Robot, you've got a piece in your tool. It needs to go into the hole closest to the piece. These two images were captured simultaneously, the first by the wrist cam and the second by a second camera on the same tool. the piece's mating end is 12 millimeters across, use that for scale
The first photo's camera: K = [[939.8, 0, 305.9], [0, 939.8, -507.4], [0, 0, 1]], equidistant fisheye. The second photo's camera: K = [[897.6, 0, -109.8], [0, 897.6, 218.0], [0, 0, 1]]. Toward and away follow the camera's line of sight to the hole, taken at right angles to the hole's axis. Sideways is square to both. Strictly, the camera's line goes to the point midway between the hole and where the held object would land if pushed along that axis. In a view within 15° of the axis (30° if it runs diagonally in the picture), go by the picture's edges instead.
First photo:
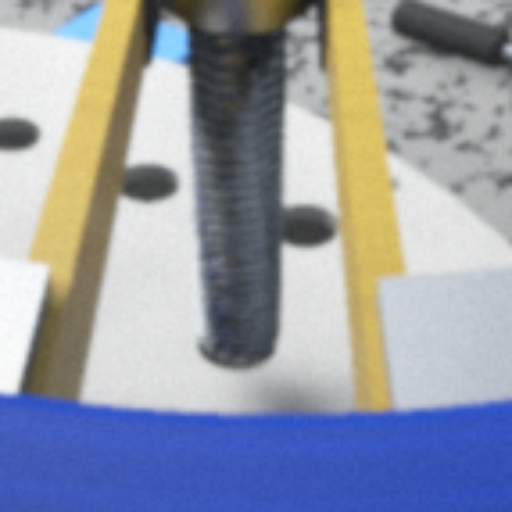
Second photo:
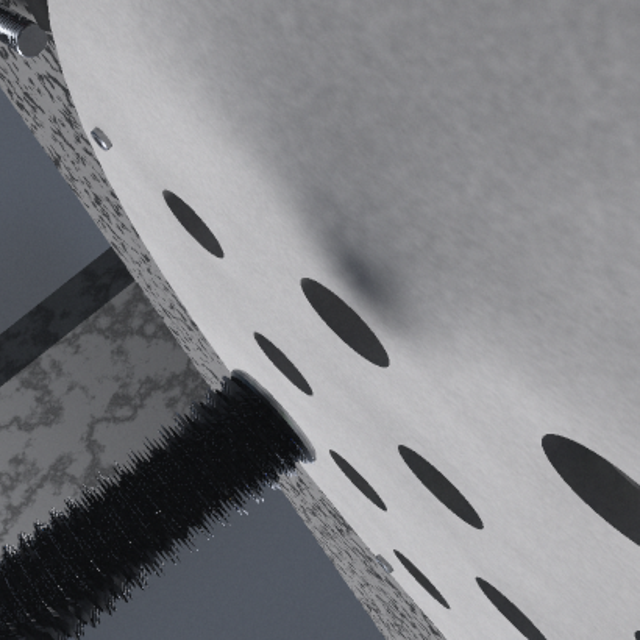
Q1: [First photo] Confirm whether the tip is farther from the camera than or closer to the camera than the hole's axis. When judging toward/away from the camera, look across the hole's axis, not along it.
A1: Closer
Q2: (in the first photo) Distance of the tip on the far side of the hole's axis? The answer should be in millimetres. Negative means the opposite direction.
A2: -8.5
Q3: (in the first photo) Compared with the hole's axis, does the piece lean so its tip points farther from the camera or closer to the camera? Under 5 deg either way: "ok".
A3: ok
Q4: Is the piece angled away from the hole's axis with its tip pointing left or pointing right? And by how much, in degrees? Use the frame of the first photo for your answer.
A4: 0 deg
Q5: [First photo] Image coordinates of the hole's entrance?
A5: (237, 342)
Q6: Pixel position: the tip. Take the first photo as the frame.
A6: (239, 332)
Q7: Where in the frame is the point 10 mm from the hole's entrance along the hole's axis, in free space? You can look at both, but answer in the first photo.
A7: (235, 305)
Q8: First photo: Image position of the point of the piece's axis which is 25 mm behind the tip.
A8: (237, 221)
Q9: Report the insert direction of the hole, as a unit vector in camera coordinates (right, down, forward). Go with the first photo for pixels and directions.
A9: [-0.02, 1.00, 0.00]
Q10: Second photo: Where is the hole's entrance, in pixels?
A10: (343, 322)
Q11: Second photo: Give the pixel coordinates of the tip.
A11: (276, 411)
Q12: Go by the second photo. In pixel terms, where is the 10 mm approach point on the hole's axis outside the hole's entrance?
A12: (272, 377)
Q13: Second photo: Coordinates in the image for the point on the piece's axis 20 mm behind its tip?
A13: (122, 529)
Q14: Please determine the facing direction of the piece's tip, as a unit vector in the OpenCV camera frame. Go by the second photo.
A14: [0.78, -0.62, -0.04]
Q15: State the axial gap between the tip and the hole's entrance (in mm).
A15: 13.4
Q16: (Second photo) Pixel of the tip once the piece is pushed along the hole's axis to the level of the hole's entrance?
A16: (380, 331)
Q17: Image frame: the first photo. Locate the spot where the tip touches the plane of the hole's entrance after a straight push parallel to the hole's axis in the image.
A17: (241, 380)
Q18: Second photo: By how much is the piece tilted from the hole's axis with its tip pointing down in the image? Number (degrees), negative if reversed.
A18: 0
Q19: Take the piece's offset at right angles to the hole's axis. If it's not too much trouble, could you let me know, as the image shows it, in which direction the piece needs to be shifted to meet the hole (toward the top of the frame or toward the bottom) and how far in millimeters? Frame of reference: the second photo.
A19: Toward the top of the frame, 2.9 mm
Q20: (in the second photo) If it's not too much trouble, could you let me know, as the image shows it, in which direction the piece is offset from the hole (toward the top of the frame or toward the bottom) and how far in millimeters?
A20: Toward the bottom of the frame, 2.9 mm
